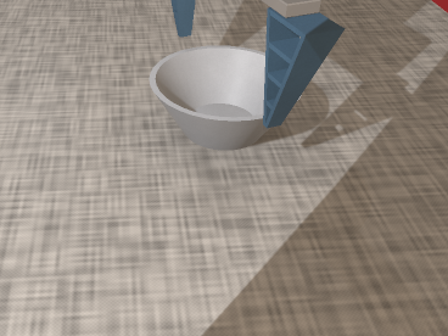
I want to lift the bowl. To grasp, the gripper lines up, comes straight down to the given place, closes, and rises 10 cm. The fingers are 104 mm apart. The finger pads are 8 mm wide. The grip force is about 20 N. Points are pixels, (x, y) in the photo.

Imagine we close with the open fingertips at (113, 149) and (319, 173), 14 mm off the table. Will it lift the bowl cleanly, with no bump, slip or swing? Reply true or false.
false
